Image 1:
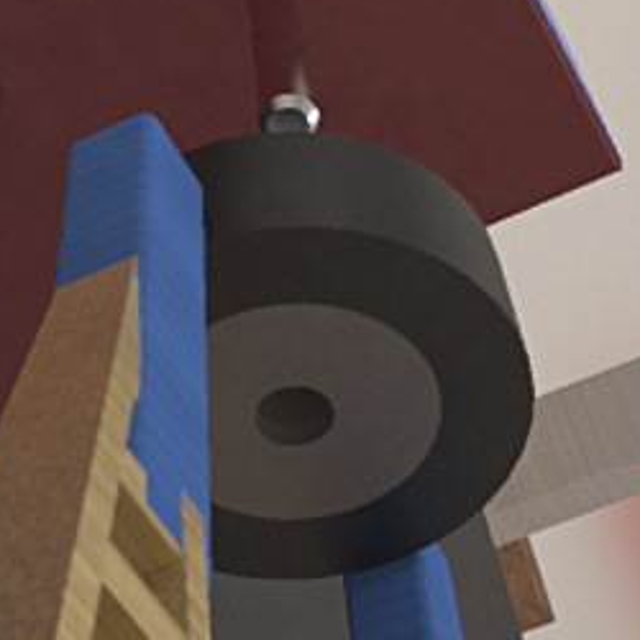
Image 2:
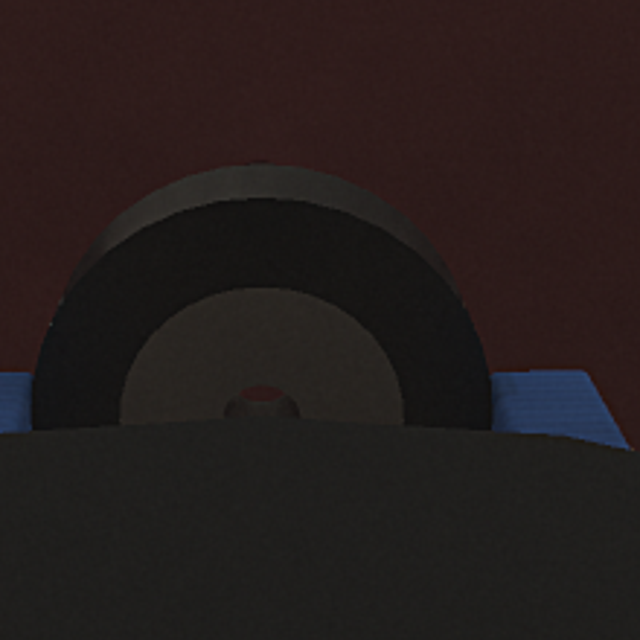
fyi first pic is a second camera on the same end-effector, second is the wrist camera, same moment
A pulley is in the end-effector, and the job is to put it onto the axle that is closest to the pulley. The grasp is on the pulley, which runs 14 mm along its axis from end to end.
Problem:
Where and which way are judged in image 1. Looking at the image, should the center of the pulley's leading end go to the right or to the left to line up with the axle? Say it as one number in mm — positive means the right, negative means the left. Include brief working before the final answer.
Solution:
Leading end at (283, 304), axle at (288, 124)
Gap along the axis ≈ 26.6 mm
Pushed straight on, it lands at (267, 135)
Its miss has a component of 22.1 px to the left
Scale that way ≈ 8.98 px/mm
Offset = 22.1 / 8.98 = 2.5 mm
So: +2.5
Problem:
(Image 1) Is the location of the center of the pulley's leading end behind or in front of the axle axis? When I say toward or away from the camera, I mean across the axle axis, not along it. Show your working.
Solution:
Image 1: leading end at (283, 304), axle at (288, 124)
Image 2: leading end at (261, 368), axle at (260, 263)
Let g be the gap along the axis, d the offset away from image 1's camera, and s the offset to the right in image 1
s ≈ -2.5 mm
In image 1 it looks 16.5 mm out along the axis: 0.59 g + 0.81 d + 0.01 s = 16.5
In image 2 it looks 0.2 mm across the axis (right is positive): 0.93 d + 0.36 s = 0.2
Solving: g = 26.4 mm, d = 1.2 mm
So: behind
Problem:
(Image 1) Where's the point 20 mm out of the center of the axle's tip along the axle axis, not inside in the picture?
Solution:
(303, 245)
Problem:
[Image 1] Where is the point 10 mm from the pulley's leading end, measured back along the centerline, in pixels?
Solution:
(291, 384)
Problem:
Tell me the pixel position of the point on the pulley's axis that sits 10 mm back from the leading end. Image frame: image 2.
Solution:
(261, 407)
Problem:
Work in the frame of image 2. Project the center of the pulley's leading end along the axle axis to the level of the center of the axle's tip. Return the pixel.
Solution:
(261, 286)
